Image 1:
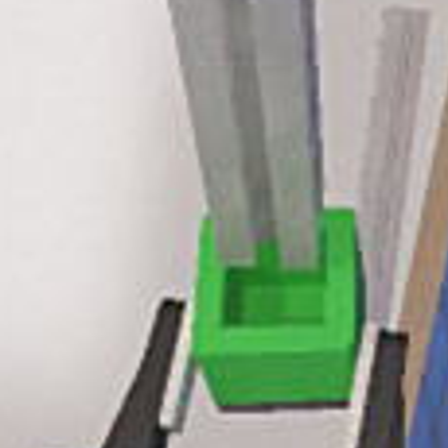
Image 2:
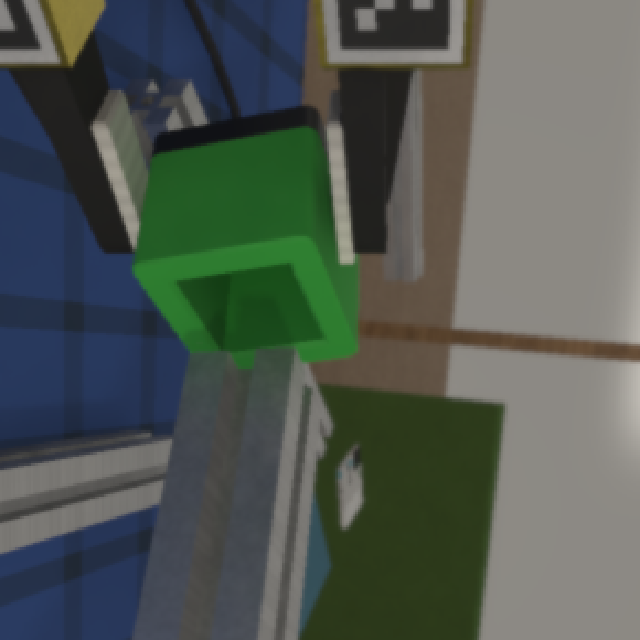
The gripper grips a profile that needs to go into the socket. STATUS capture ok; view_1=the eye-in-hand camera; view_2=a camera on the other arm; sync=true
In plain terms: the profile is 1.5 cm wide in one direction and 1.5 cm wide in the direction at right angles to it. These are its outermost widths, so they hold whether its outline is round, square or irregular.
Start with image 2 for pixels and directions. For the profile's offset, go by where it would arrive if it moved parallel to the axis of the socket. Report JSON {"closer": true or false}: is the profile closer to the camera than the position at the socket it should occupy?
{"closer": false}
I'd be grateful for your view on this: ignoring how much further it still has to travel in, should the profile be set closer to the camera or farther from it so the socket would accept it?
closer
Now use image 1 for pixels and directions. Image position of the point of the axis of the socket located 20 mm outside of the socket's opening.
x=258, y=216
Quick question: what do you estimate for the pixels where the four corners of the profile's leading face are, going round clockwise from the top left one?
x=230, y=181, x=324, y=185, x=317, y=269, x=219, y=265
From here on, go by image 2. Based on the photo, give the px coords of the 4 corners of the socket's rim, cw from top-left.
x=174, y=285, x=288, y=266, x=323, y=342, x=222, y=357
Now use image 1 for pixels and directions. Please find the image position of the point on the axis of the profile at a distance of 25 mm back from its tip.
x=263, y=141
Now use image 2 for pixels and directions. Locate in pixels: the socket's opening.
x=253, y=315
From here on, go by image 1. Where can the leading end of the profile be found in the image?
x=273, y=224
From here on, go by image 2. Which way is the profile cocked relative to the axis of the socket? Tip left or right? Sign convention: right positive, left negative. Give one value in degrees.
3
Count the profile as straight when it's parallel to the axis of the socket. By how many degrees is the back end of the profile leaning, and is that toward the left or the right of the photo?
3°, toward the left.
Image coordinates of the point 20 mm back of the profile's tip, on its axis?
x=240, y=505
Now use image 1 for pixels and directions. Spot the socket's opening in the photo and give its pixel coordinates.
x=275, y=276
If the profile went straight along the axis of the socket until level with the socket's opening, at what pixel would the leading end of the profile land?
x=279, y=248
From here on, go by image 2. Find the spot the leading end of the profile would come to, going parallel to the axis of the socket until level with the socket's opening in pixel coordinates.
x=262, y=337
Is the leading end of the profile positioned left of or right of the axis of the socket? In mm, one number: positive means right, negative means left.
1.6
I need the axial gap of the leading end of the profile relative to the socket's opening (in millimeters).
8.1
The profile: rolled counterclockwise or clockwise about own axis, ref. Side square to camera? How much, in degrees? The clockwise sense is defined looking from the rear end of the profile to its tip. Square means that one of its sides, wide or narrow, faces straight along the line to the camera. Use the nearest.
23° counterclockwise
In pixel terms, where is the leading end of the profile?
x=259, y=381
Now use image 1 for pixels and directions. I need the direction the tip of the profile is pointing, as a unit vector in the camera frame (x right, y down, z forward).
[-0.06, 0.59, 0.80]
